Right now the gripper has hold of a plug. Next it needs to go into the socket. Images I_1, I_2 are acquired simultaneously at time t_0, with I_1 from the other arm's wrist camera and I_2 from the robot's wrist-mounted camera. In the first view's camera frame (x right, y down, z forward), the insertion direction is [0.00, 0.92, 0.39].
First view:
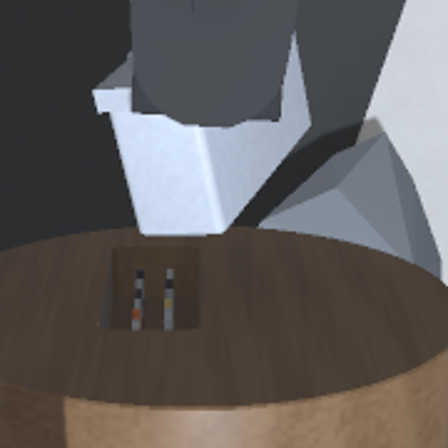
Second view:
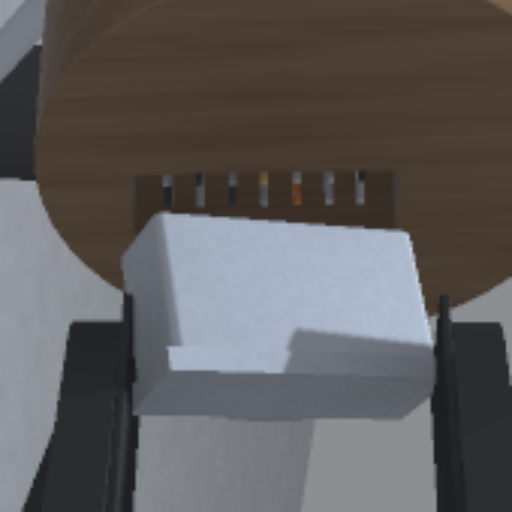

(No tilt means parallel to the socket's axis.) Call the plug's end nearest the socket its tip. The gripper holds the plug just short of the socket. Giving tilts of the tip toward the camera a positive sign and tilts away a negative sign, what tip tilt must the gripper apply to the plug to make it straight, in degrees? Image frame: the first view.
+7.7°
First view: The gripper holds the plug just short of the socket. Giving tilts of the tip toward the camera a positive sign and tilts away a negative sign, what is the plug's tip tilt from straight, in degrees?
-7.7°
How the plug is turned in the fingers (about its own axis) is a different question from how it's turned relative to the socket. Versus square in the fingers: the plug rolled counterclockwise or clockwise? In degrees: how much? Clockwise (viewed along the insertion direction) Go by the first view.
Clockwise, 25.4°
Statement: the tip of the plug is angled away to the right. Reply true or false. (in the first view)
true
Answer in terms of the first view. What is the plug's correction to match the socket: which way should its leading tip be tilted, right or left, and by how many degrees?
Left, 12.2 degrees
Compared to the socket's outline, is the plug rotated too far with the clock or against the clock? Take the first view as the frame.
with
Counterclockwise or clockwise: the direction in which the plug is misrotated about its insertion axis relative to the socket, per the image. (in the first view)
clockwise
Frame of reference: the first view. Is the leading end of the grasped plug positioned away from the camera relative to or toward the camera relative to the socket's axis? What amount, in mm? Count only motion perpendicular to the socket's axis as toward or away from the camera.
0.0 mm
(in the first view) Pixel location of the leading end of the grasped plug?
[230, 177]
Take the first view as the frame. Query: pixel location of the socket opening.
[152, 284]
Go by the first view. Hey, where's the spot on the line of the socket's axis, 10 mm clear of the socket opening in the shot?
[151, 183]
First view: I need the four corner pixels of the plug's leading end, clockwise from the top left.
[235, 128], [313, 124], [224, 235], [137, 237]
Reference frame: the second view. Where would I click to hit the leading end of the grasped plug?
[267, 244]
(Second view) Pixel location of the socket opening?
[265, 205]
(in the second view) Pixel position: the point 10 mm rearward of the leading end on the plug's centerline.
[285, 350]
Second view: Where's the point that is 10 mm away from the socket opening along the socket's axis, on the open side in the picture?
[268, 291]
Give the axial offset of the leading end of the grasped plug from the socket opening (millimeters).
10.5 mm
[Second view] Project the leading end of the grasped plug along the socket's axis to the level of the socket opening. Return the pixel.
[264, 151]
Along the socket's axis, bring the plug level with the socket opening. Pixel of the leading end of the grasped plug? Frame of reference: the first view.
[229, 284]
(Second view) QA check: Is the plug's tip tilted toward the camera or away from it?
The tip is tilted 12.4° toward the camera.
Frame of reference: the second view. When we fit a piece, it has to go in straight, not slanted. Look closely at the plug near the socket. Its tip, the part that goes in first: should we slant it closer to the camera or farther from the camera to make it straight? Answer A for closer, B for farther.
B
